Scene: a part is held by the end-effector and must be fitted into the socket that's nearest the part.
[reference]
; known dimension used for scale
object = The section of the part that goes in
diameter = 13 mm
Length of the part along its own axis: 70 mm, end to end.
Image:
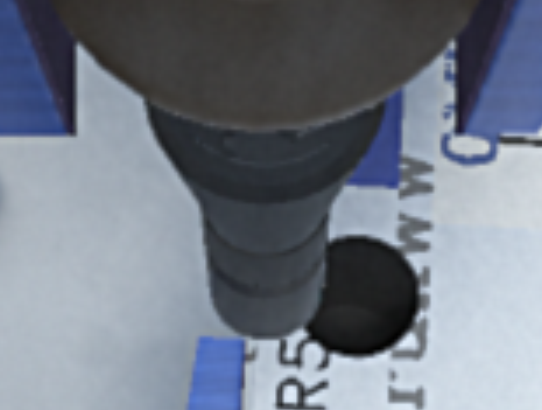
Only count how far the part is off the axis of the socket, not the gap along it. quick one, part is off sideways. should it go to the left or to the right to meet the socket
to the right
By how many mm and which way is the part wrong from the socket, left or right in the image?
10.6 mm left
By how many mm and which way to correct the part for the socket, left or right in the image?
10.6 mm right
